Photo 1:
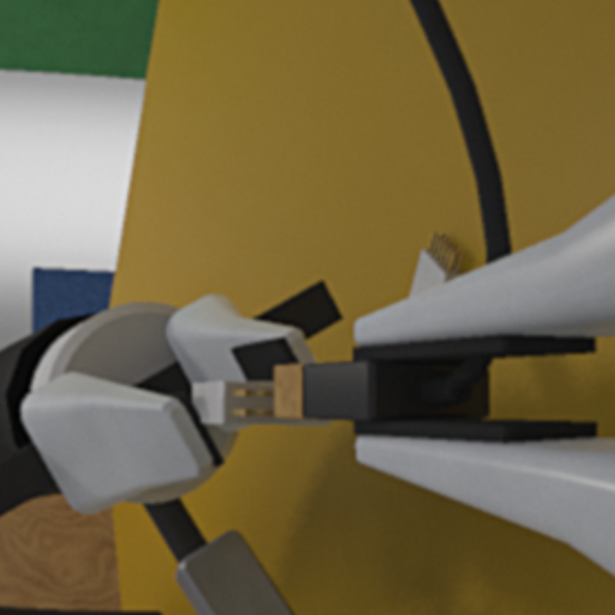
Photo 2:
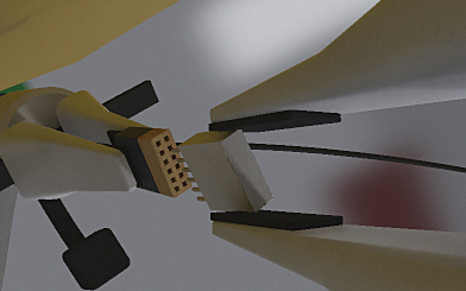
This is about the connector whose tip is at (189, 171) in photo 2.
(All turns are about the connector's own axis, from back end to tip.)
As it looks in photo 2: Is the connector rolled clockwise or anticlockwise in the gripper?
Anticlockwise
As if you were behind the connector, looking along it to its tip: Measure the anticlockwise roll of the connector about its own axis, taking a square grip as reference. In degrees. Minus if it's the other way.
30
